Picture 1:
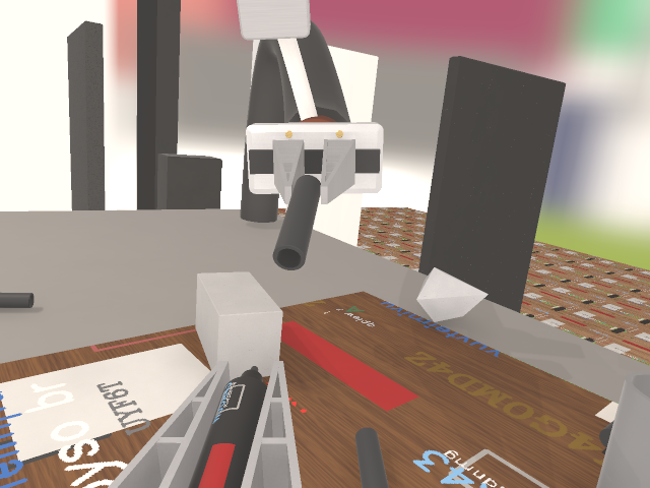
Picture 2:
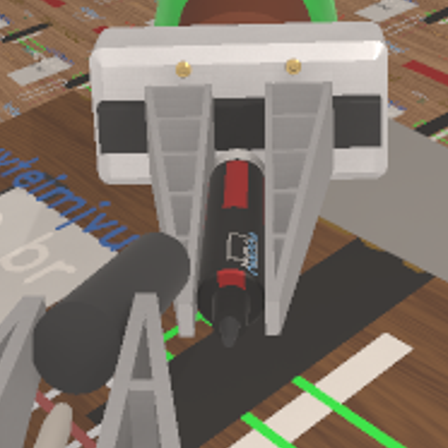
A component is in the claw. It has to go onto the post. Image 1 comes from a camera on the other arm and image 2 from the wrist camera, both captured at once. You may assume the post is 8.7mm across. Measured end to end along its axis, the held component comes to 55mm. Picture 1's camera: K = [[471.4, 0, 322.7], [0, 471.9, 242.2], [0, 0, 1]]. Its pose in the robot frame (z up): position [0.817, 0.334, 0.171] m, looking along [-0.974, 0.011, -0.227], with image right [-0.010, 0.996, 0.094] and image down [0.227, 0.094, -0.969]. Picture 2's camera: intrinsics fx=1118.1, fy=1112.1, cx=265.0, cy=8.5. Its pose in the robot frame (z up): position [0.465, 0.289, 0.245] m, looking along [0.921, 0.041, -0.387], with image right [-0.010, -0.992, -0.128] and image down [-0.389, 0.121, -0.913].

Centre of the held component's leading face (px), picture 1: [288, 258]
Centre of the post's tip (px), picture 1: [254, 369]
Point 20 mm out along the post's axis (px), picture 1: [262, 341]
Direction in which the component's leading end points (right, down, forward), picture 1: [-0.11, 0.60, -0.79]
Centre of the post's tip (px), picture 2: [228, 342]
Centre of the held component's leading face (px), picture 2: [157, 266]
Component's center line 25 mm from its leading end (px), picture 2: [125, 297]
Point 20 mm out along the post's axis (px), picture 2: [225, 400]
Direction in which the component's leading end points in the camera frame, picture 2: [0.11, 0.02, 0.99]
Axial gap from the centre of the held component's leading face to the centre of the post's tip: 24 mm
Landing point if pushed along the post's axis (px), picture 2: [168, 204]
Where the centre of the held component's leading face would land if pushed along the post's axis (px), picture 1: [282, 282]
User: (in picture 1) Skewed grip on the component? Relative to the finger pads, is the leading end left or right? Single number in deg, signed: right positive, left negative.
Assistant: -6
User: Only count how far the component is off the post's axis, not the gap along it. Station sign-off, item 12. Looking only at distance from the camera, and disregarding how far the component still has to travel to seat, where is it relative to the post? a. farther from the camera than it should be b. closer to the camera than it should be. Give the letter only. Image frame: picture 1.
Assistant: b
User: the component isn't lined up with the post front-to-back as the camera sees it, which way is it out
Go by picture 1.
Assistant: forward, toward the camera
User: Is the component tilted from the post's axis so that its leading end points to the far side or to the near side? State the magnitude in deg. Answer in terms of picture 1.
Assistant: Far side, 20°
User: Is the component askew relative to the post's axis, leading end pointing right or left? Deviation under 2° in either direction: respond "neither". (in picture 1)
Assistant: neither
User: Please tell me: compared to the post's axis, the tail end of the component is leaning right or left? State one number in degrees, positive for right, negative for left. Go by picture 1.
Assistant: 0
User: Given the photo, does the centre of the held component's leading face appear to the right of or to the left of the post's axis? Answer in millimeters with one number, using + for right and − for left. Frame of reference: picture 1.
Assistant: 2
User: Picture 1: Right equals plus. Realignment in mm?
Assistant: -2 mm
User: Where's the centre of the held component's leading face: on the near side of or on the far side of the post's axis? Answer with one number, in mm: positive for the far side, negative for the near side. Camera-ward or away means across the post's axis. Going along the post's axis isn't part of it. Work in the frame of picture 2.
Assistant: -32
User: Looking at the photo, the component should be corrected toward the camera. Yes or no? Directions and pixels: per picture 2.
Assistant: No
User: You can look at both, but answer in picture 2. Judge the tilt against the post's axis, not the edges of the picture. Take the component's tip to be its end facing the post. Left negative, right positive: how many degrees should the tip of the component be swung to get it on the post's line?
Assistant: -8°
